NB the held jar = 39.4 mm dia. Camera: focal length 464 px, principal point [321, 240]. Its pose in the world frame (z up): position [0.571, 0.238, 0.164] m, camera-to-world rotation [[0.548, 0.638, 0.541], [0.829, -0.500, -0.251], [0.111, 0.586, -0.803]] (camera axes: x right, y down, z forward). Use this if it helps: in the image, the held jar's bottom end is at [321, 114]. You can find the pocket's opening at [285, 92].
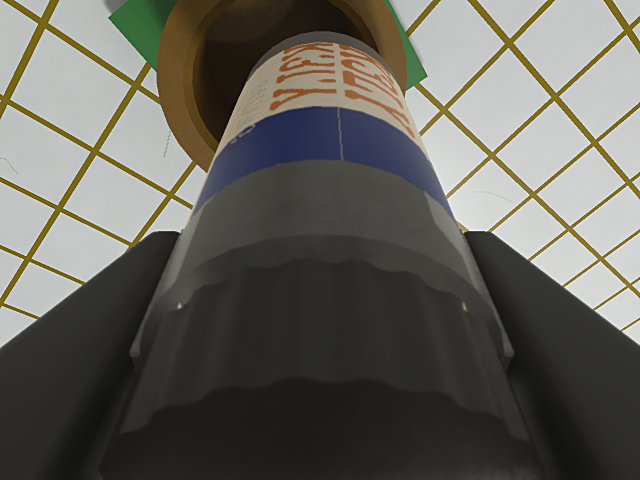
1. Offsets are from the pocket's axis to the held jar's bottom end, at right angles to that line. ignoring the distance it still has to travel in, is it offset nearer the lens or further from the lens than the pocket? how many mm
further from the lens, 5.3 mm

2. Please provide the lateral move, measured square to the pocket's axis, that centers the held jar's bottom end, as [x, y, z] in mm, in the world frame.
[-7.8, -5.0, 0.0]

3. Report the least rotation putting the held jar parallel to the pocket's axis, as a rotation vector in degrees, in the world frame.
[-5, 3, 0]

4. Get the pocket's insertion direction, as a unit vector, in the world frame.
[0.00, 0.00, -1.00]

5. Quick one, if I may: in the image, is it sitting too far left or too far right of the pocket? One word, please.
right

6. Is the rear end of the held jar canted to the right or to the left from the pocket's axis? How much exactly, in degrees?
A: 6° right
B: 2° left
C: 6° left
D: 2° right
C

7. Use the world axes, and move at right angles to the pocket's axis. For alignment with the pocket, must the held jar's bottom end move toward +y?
no

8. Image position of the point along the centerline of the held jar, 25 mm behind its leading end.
[321, 160]

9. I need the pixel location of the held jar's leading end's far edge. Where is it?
[334, 176]

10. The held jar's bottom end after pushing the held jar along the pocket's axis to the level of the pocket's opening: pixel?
[319, 105]
